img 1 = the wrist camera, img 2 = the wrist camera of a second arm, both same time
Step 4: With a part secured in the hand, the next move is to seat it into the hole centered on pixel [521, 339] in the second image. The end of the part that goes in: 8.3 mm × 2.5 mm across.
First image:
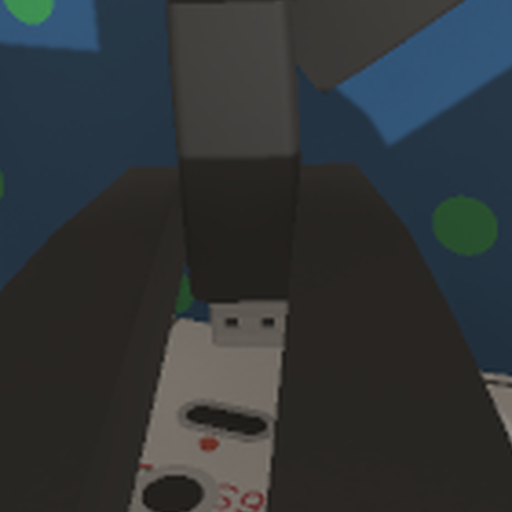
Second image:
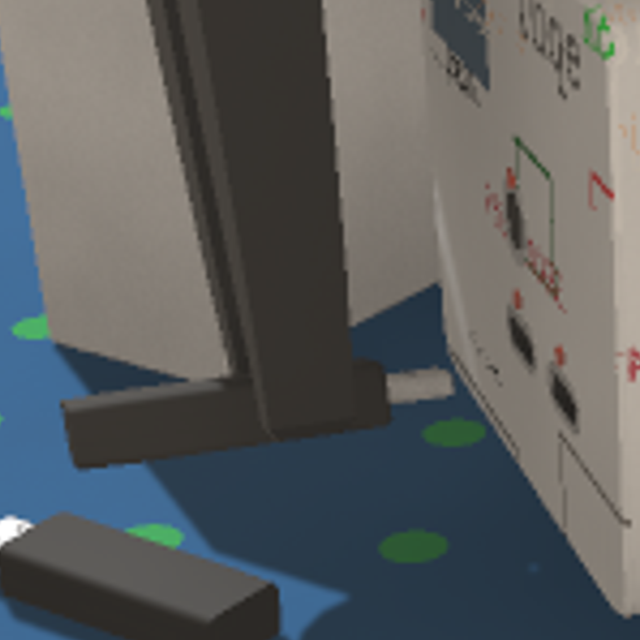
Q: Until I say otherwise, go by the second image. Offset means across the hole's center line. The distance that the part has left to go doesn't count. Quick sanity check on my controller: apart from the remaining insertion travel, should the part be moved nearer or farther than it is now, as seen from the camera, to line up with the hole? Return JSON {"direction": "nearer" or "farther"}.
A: {"direction": "nearer"}
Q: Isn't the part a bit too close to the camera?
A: No
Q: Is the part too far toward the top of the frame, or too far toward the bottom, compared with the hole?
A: Too far toward the bottom
